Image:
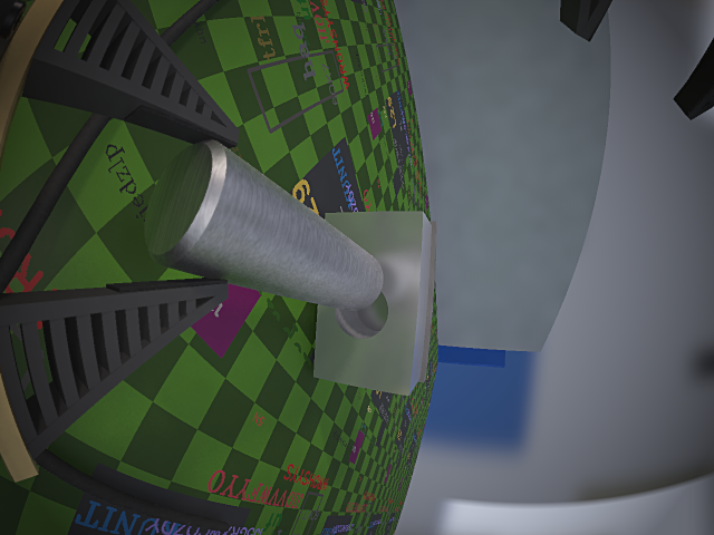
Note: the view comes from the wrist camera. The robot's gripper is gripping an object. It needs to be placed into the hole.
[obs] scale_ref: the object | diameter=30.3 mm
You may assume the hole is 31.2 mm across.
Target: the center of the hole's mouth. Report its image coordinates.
(360, 310)
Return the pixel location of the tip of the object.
(355, 281)
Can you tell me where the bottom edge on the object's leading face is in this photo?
(354, 307)
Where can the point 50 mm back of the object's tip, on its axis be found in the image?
(301, 256)
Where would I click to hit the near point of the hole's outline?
(388, 310)
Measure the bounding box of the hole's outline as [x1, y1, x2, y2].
[334, 281, 388, 338]
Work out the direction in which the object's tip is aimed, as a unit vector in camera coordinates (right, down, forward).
[0.38, 0.22, 0.90]
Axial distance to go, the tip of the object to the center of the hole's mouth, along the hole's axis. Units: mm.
11.9 mm
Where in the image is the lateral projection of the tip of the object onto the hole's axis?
(351, 311)
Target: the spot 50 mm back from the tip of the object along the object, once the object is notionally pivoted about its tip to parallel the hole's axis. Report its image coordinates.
(301, 275)
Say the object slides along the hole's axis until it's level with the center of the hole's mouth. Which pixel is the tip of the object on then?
(364, 282)
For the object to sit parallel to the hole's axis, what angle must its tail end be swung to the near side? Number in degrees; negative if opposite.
0
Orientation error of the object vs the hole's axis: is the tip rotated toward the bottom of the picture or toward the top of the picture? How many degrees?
Down, 8 degrees
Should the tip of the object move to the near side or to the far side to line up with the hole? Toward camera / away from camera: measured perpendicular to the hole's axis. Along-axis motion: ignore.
Far side
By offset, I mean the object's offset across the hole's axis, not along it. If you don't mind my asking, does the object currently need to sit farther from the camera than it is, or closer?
farther
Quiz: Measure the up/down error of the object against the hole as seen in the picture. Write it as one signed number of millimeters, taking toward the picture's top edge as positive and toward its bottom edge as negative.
+15.2 mm
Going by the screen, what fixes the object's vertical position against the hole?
Bring it lower
